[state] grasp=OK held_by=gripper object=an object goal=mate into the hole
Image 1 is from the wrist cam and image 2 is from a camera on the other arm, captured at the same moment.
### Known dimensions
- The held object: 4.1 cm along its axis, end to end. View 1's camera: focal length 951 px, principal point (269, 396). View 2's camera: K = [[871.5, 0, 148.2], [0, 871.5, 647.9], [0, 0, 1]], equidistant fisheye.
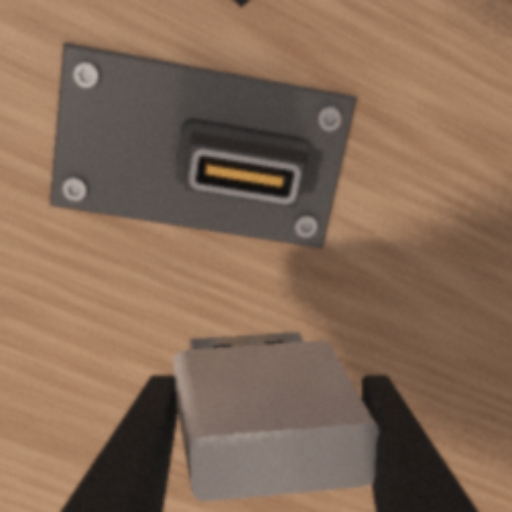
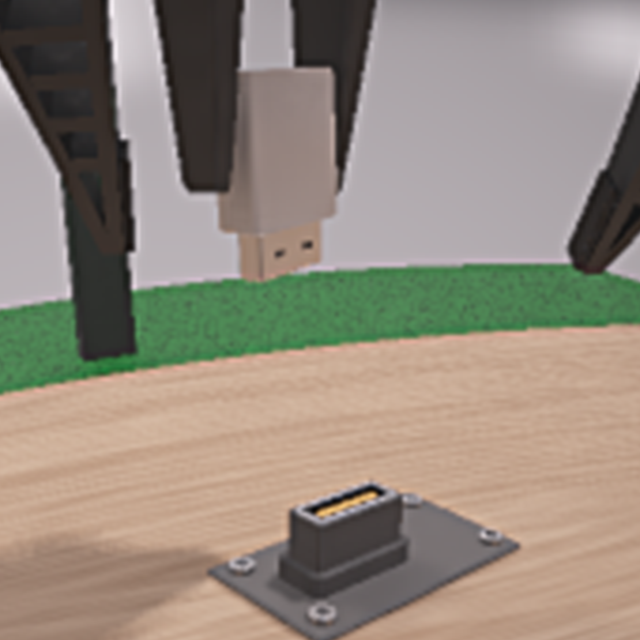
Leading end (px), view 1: (245, 349)
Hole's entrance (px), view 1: (245, 177)
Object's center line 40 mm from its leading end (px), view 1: (284, 457)
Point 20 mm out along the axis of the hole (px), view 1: (251, 205)
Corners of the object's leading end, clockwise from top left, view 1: (187, 338), (301, 330), (300, 360), (189, 369)
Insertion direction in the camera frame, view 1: [-0.09, -0.48, 0.87]
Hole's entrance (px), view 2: (347, 501)
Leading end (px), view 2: (282, 269)
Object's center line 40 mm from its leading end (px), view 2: (272, 76)
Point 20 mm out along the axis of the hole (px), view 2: (350, 409)
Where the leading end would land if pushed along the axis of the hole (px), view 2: (285, 473)
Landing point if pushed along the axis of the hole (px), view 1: (232, 260)

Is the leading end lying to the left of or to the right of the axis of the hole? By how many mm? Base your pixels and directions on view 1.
Left, 6 mm

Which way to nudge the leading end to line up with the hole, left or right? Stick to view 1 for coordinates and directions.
Right

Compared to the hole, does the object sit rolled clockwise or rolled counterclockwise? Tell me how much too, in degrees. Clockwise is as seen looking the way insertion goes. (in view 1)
Counterclockwise, 11°

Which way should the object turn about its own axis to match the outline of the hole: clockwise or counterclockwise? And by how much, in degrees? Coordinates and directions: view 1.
Clockwise, 11°

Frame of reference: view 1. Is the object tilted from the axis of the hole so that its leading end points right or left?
Left

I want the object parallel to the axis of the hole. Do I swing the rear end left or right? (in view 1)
Left

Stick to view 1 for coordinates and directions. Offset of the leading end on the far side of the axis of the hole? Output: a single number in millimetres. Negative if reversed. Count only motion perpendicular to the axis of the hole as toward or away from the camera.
+18

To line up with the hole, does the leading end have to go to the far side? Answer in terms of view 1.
No

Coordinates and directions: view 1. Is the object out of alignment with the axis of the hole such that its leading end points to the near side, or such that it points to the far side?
Far side
